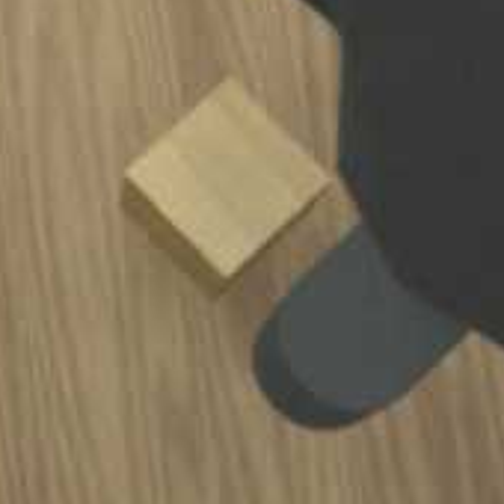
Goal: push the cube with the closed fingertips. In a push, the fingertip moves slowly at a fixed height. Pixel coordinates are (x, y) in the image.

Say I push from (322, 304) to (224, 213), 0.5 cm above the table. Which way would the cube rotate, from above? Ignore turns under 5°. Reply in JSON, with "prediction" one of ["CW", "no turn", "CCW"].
{"prediction": "no turn"}
